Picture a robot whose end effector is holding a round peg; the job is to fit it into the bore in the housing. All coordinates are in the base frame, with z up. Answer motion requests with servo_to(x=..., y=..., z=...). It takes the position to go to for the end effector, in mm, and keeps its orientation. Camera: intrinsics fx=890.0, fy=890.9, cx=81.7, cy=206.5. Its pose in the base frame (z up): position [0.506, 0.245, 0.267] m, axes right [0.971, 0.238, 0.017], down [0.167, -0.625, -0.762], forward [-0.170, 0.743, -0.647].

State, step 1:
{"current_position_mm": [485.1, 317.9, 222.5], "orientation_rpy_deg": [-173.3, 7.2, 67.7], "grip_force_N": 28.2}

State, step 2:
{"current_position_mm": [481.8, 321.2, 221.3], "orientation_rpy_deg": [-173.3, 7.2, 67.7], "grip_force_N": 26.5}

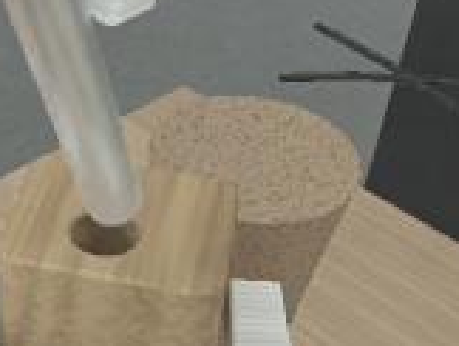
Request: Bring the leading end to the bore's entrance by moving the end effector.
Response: servo_to(x=479.8, y=325.4, z=211.7)
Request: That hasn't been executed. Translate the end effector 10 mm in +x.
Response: servo_to(x=491.8, y=321.2, z=221.3)
